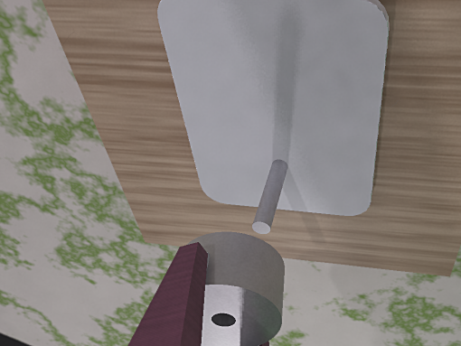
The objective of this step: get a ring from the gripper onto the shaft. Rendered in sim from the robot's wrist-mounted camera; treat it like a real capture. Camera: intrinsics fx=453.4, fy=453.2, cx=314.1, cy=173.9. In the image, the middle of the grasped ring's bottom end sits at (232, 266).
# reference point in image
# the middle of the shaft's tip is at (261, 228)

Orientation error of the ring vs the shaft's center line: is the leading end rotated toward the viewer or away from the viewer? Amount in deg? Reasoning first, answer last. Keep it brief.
Leading end at (232, 266)
10 mm back along its center line: (227, 293)
If it were straight, that would be at (223, 294)
The difference has a component of 1.6 px toward the viewer
At about 1.72 px/mm, that's 1.6 / 1.72 = 0.9 mm
Its tail end leans asin(0.9 / 10) = 5° that way, so its leading end points away from the viewer
So: away, 5°
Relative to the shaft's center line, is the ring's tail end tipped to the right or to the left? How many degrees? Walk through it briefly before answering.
Leading end at (232, 266)
10 mm back along its center line: (227, 293)
If it were straight, that would be at (223, 294)
The difference has a component of 4.3 px to the right
At about 3.38 px/mm, that's 4.3 / 3.38 = 1.3 mm
Its tail end leans asin(1.3 / 10) = 7° that way, so its leading end points to the left
So: right, 7°
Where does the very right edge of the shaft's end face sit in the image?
(270, 230)
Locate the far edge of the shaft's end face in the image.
(259, 233)
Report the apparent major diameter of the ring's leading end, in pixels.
106 px
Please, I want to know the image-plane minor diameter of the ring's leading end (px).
66 px
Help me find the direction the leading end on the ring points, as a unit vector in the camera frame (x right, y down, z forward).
[-0.01, -0.64, 0.76]
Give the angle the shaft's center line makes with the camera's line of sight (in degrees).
52°
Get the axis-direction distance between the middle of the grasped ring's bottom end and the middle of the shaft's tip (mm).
16.7 mm
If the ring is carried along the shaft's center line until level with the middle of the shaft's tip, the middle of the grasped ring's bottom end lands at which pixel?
(245, 226)
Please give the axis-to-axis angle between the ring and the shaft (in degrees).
9°
